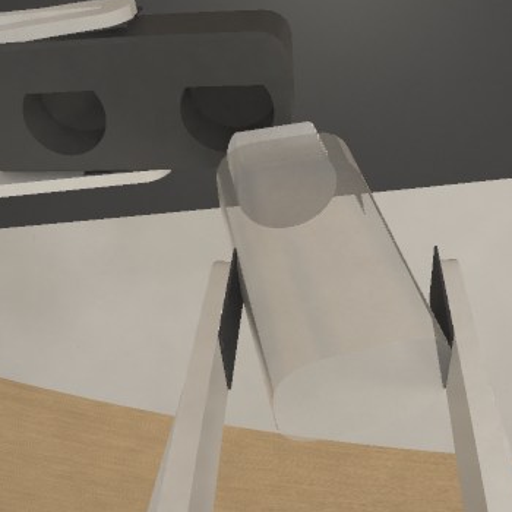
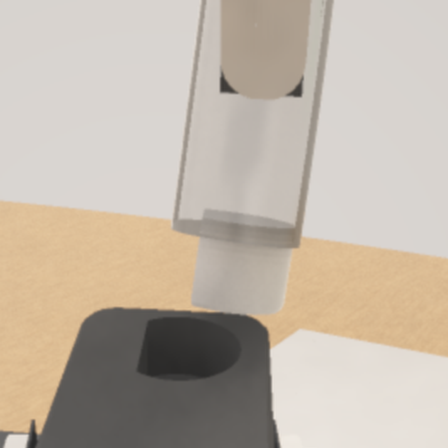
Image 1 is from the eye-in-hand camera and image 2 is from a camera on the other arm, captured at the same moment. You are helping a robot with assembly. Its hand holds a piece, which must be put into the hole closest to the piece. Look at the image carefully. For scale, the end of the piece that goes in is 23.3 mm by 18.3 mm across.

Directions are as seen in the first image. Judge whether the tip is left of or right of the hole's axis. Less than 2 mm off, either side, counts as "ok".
right

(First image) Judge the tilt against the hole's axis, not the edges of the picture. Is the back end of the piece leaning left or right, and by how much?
Right, 17°

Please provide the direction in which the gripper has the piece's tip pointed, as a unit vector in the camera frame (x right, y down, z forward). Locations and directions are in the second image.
[-0.12, 0.96, 0.25]

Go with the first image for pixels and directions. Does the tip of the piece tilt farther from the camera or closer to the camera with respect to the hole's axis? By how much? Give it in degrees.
closer, 1°

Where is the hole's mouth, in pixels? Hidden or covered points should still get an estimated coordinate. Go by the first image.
(226, 111)

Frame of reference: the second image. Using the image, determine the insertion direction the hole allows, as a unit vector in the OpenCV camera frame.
[0.00, 0.87, 0.50]

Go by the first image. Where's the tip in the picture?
(272, 148)

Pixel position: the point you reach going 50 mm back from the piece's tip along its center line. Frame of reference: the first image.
(326, 292)

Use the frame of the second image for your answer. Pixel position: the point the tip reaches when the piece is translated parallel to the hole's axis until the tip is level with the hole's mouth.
(224, 320)

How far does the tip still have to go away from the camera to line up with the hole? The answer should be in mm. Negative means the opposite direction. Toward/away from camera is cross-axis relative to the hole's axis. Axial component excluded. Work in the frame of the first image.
-5.1

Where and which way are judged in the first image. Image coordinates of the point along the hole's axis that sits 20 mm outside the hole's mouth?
(214, 151)

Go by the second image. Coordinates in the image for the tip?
(225, 300)

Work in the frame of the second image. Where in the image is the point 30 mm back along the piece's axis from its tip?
(246, 150)

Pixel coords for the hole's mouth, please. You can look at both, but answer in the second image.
(178, 346)

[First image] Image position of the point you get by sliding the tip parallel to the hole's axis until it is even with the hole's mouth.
(274, 139)

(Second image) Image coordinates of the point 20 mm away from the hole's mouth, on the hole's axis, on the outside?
(180, 249)

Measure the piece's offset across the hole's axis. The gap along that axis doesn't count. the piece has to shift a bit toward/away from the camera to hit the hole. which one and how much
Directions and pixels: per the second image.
toward, 11.2 mm

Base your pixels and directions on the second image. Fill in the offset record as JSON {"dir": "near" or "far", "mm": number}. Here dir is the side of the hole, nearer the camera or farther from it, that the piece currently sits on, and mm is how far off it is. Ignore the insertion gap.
{"dir": "far", "mm": 11.2}
